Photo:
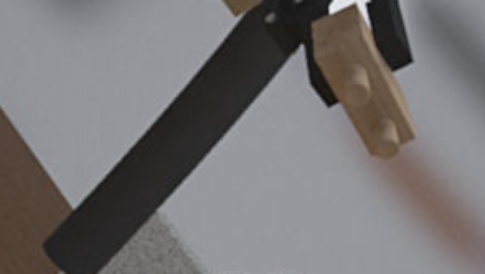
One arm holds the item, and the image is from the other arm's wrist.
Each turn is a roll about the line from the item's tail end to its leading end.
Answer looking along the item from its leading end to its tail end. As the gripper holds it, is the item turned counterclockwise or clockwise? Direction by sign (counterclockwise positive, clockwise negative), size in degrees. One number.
-5
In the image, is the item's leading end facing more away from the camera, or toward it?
Toward
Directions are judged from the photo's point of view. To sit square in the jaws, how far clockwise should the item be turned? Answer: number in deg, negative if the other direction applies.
-5
